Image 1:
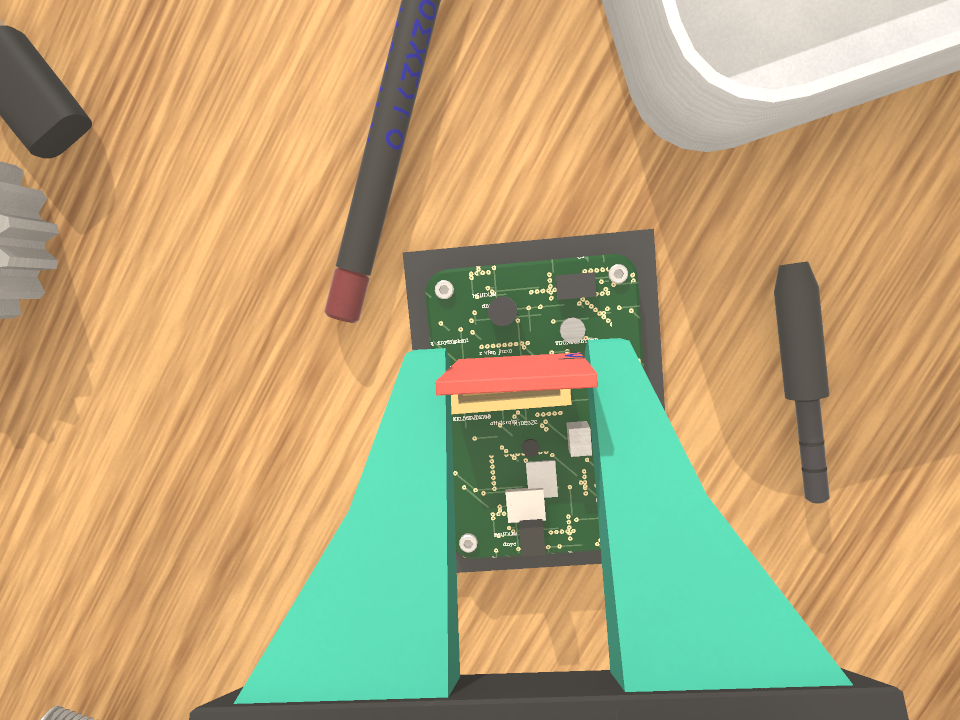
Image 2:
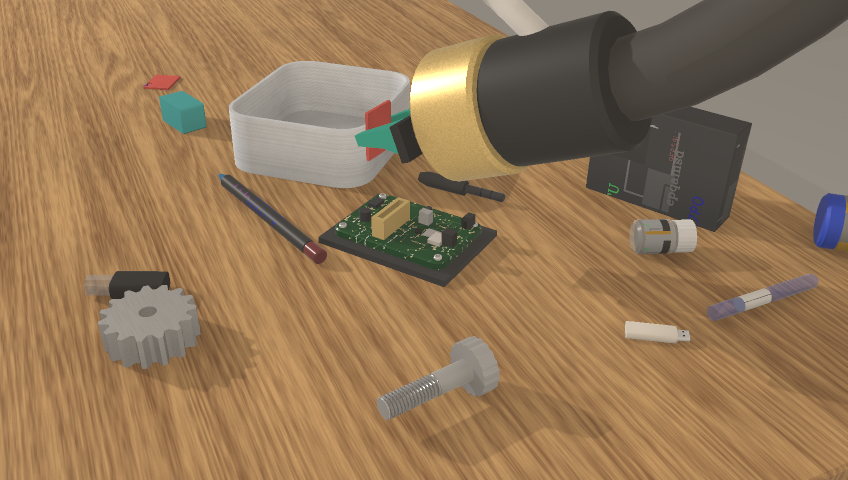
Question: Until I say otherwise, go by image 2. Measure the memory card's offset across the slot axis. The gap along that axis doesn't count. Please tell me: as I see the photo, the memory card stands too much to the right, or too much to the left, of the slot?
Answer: Too much to the left

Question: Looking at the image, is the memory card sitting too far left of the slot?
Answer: Yes

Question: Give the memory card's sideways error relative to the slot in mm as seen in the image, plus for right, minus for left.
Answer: -7 mm

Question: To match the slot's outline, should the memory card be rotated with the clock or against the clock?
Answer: against

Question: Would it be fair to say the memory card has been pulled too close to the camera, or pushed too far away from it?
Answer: pushed

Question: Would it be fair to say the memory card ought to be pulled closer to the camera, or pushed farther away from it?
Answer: pulled

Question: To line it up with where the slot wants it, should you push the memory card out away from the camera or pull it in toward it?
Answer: Pull in
